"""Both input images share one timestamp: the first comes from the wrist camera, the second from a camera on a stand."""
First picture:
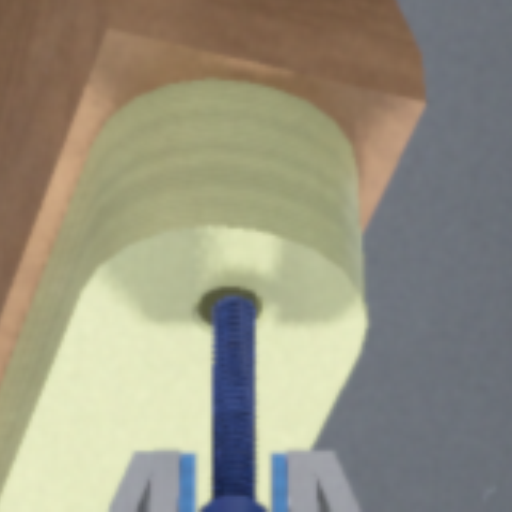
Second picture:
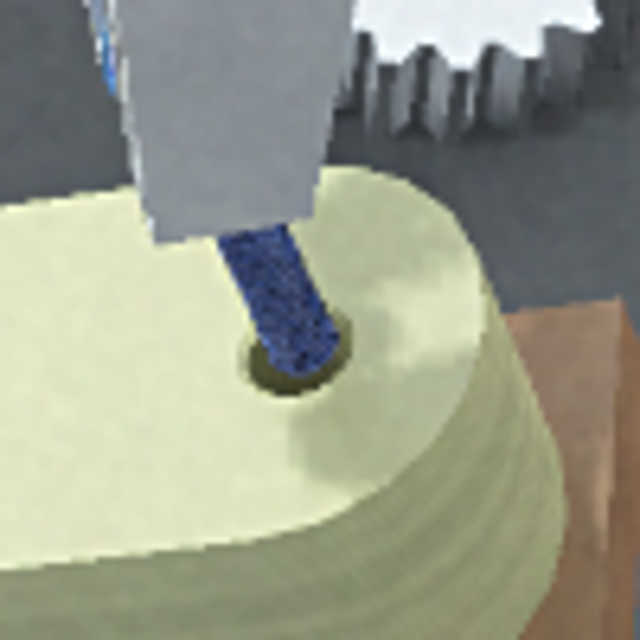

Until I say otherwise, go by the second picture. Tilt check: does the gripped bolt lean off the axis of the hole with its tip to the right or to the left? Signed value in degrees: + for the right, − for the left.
0.3
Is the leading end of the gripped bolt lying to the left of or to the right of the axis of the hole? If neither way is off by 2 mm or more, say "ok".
ok
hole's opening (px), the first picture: x=229, y=312
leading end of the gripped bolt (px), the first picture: x=234, y=310
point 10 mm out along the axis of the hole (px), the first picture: x=229, y=435
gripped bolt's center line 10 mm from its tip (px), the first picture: x=233, y=433
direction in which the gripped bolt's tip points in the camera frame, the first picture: [0.00, -0.58, 0.82]
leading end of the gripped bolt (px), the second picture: x=305, y=348
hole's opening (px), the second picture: x=295, y=349
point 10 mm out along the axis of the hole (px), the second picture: x=225, y=197
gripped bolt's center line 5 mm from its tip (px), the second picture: x=269, y=273
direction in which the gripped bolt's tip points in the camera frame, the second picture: [0.36, 0.53, 0.77]
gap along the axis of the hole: 0.2 mm
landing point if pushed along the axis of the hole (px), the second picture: x=306, y=351
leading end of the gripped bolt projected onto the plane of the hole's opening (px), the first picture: x=234, y=308
